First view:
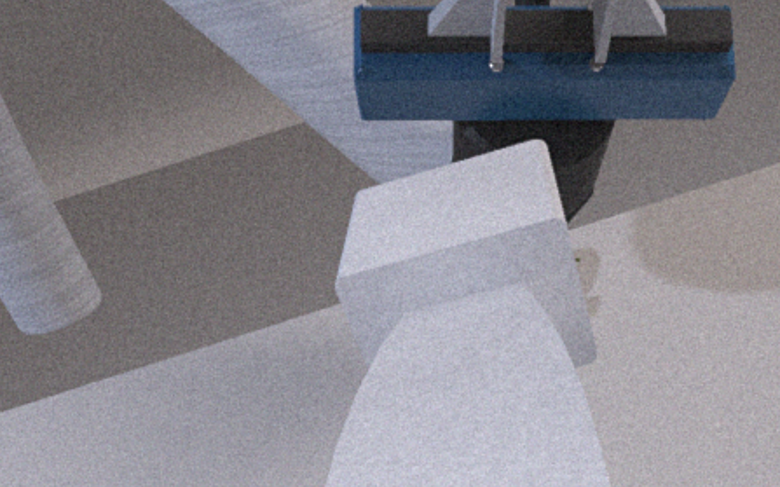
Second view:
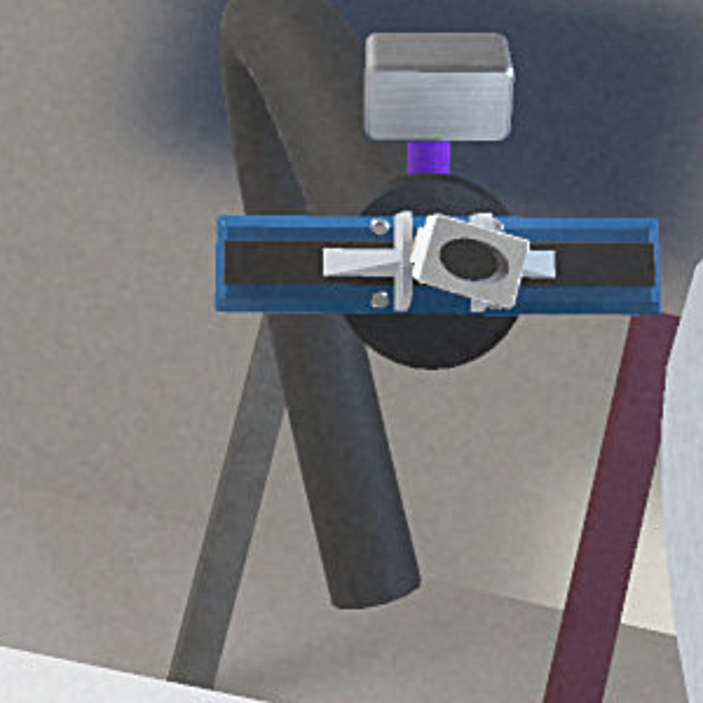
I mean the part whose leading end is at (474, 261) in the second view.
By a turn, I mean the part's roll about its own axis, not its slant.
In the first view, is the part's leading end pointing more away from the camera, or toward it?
away
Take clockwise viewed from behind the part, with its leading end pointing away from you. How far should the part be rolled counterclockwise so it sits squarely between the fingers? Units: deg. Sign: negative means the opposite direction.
-16
